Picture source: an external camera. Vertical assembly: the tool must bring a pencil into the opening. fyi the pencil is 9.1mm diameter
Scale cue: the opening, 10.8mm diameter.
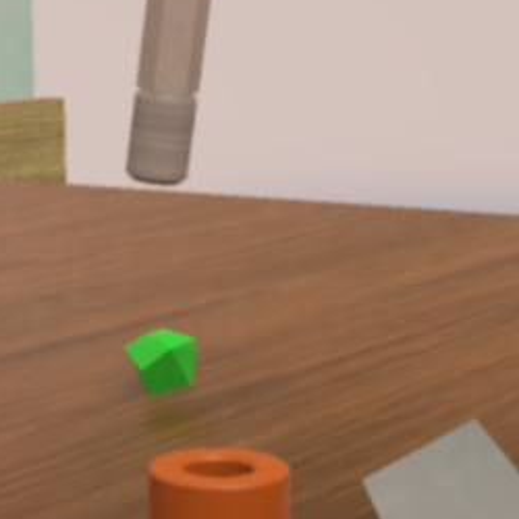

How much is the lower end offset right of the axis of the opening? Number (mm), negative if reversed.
-9.3
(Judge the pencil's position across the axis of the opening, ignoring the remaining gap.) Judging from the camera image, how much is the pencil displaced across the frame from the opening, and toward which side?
9.3 mm toward the left
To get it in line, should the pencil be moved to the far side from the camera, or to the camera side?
To the far side from the camera, 4.5 mm.
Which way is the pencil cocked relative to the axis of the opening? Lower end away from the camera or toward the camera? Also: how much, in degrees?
Away, 4.0 deg
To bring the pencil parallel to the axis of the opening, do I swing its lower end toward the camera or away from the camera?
Toward
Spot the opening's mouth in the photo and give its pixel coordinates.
(218, 466)
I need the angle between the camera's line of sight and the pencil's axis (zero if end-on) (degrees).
79.6 deg
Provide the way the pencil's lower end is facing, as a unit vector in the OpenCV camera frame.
[-0.09, 0.95, 0.29]
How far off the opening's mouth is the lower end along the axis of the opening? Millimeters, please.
44.7 mm
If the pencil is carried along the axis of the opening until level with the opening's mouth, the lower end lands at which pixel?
(157, 474)
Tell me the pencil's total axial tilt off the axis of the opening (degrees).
8.7 deg
